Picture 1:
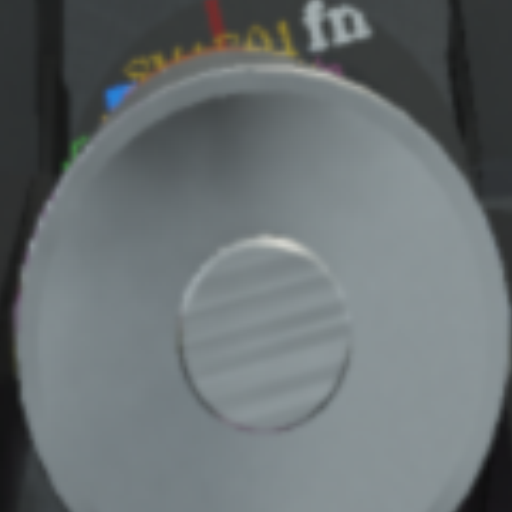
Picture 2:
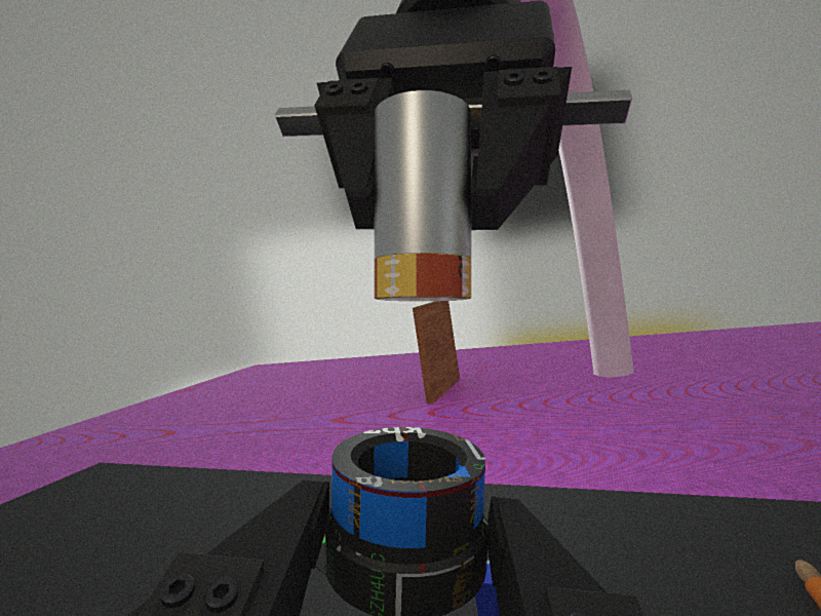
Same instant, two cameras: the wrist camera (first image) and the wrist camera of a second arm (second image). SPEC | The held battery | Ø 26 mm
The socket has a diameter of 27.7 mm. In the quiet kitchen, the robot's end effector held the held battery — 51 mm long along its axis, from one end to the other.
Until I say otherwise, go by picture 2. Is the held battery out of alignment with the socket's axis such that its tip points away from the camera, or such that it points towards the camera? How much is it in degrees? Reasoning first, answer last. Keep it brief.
If it were straight, the held battery would be seen about 87° from end-on
It's seen about 92° from end-on
Its rear end leans 92 - 87 = 5° away from the camera, so its tip points towards the camera
=> 5° towards
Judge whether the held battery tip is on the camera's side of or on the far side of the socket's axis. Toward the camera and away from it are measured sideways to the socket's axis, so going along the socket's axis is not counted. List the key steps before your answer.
Tip at x=422, y=299, socket at x=408, y=453
Gap along the axis ≈ 42.2 mm
Pushed straight in, it lands at x=418, y=453
Its miss has a component of 0.9 px away from the camera
Scale that way ≈ 1.5 px/mm
Offset = 0.9 / 1.5 = 0.6 mm
=> Far side
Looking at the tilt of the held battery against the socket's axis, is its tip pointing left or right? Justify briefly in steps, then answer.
Tip at x=422, y=299
50 mm back along its center line: x=422, y=114
If it were straight, that would be at x=428, y=106
The difference has a component of 6.1 px left
At about 3.78 px/mm, that's 6.1 / 3.78 = 1.6 mm
Its rear end leans asin(1.6 / 50) = 2° that way, so its tip points right
=> Right
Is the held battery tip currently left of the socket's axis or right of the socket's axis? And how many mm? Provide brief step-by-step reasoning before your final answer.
Tip at x=422, y=299, socket at x=408, y=453
Gap along the axis ≈ 42.2 mm
Pushed straight in, it lands at x=418, y=453
Its miss has a component of 9.4 px right
Scale that way ≈ 3.65 px/mm
Offset = 9.4 / 3.65 = 2.6 mm
=> 2.6 mm right
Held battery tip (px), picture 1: x=237, y=221
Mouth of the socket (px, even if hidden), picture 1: x=267, y=205
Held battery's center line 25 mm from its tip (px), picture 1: x=247, y=265
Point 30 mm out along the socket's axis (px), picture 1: x=268, y=208
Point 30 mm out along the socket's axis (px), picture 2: x=411, y=345
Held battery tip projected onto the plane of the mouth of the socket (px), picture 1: x=242, y=215
